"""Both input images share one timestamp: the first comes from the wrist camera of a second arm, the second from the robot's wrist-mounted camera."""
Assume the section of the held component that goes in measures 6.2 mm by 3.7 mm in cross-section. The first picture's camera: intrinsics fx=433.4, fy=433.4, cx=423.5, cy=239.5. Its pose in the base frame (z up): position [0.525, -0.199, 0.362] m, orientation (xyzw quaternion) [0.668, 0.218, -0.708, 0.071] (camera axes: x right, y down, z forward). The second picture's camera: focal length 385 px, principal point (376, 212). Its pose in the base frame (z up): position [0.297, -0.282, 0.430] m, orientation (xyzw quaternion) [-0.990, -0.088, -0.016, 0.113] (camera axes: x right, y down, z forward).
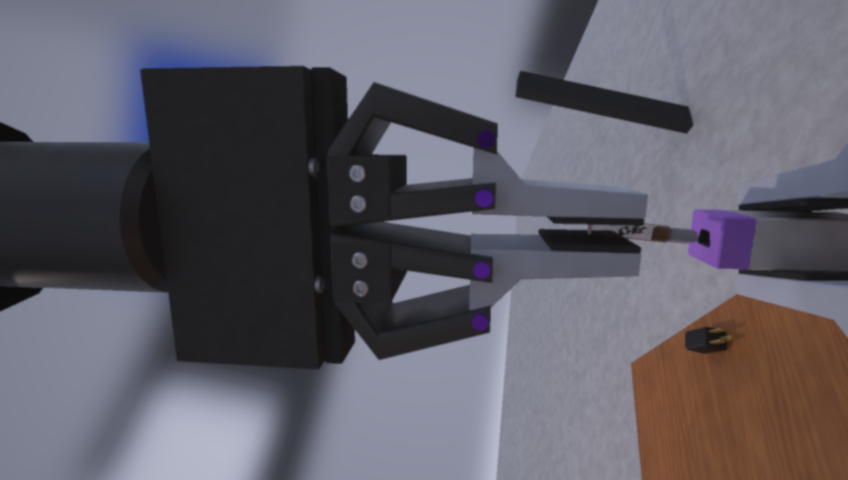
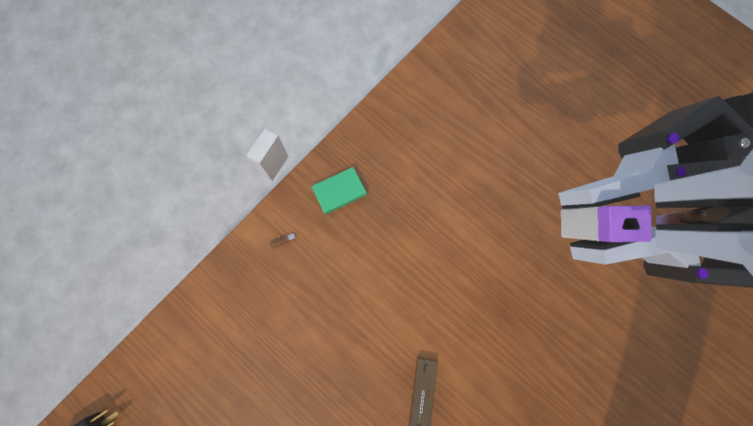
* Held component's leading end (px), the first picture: (694, 237)
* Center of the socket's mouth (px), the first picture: (704, 237)
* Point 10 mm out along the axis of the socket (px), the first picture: (668, 236)
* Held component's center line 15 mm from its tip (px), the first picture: (636, 231)
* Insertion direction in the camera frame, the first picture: [1.00, 0.02, -0.10]
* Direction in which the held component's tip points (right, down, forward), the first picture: [0.97, 0.12, -0.21]
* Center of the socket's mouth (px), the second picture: (631, 223)
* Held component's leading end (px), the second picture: (661, 219)
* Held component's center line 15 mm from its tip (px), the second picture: (688, 217)
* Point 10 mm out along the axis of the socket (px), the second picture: (649, 224)
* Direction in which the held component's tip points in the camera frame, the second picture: [0.12, 0.08, 0.99]
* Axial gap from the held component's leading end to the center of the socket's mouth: 6 mm
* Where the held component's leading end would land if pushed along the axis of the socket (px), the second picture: (649, 219)
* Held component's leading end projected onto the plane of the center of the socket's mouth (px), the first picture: (719, 237)

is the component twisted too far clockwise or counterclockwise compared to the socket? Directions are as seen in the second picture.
counterclockwise

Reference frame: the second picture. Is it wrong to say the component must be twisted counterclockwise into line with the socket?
Yes

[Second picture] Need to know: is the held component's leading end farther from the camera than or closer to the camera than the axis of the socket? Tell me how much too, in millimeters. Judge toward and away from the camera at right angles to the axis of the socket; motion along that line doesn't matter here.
7 mm farther

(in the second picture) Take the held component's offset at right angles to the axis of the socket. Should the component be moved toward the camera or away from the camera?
toward the camera

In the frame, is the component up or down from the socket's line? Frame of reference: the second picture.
It's up from the line in the frame.

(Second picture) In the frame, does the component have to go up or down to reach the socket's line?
It has to go down in the frame.

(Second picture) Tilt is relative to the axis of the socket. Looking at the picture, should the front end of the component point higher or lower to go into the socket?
higher

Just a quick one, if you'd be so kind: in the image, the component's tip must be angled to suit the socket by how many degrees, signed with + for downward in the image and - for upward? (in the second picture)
-4°

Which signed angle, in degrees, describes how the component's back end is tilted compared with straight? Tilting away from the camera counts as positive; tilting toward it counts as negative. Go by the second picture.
-8°
